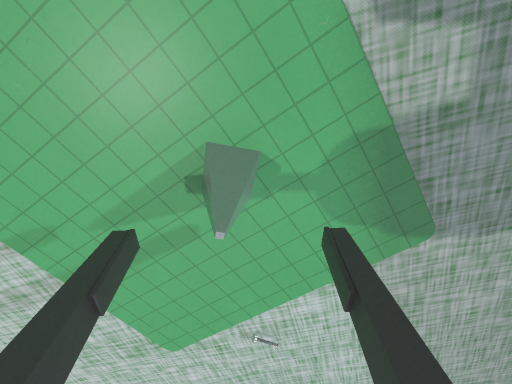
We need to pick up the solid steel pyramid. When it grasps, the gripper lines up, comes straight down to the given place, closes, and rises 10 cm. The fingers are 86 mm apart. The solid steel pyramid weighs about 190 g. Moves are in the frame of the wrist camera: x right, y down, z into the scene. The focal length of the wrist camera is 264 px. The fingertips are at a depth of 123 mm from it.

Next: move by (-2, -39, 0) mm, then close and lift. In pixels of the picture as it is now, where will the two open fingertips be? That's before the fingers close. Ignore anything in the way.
(134, 153) and (318, 152)

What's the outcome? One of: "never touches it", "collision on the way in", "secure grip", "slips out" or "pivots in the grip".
never touches it

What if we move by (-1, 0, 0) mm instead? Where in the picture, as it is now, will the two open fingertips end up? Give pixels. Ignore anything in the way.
(136, 237) and (320, 235)

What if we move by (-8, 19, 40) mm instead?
(154, 258) and (293, 256)

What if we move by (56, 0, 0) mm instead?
(259, 237) and (442, 235)
